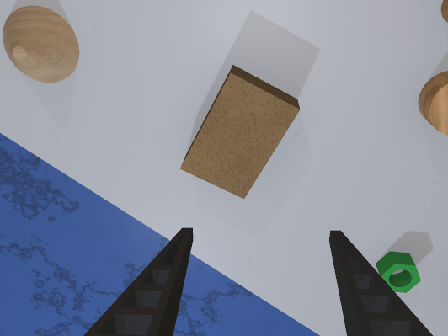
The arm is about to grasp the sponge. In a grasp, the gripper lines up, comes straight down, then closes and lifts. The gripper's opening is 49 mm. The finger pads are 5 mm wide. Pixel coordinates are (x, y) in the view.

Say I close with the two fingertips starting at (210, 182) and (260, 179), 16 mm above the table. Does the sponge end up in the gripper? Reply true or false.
false
